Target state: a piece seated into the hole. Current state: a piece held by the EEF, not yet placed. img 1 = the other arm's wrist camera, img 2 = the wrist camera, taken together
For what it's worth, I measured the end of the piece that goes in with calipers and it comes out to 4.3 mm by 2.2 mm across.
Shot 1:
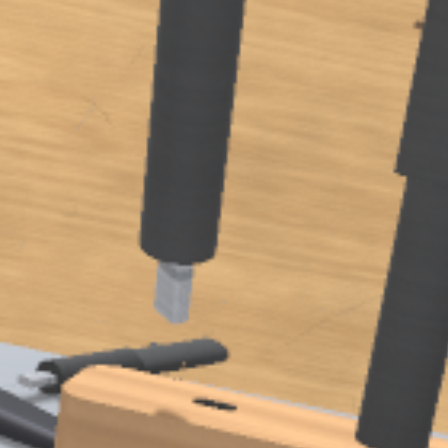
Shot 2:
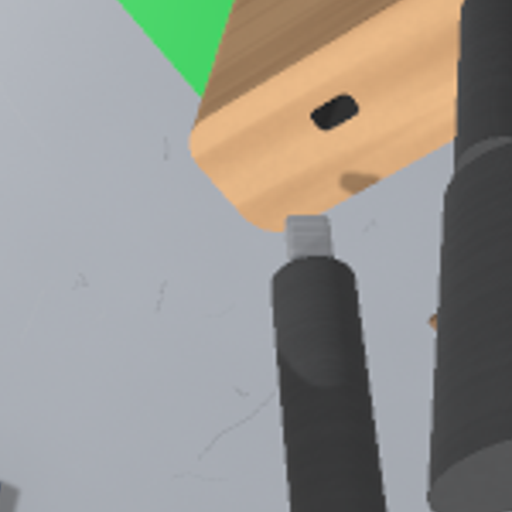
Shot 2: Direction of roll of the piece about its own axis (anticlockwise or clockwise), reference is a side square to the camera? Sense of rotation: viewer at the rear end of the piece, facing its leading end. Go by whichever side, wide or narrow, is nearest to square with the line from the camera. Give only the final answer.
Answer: clockwise
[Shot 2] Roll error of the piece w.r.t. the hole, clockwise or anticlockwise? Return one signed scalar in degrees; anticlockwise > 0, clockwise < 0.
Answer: -42.7
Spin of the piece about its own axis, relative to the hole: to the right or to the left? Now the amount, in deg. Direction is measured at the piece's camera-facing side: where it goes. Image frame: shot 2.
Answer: 42.7° right
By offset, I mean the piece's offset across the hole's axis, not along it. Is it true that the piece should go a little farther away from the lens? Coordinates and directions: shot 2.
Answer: No
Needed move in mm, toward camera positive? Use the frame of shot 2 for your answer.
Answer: 6.8 mm
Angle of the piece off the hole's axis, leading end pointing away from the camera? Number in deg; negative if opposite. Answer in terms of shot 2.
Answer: -11.0
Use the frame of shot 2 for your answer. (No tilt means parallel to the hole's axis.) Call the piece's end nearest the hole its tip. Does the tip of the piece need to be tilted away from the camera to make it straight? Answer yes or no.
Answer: yes
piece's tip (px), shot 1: [170, 314]
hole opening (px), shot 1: [214, 404]
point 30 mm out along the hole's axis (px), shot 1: [260, 126]
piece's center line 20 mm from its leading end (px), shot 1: [189, 134]
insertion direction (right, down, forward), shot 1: [-0.18, 0.91, 0.37]
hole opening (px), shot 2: [335, 112]
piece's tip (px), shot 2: [306, 222]
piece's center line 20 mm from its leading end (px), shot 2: [324, 388]
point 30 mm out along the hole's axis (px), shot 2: [303, 298]
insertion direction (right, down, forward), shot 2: [0.04, -0.53, 0.85]
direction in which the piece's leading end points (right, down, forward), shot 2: [-0.13, -0.70, 0.71]
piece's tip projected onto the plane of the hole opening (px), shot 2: [316, 167]
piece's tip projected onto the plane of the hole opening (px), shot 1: [157, 402]
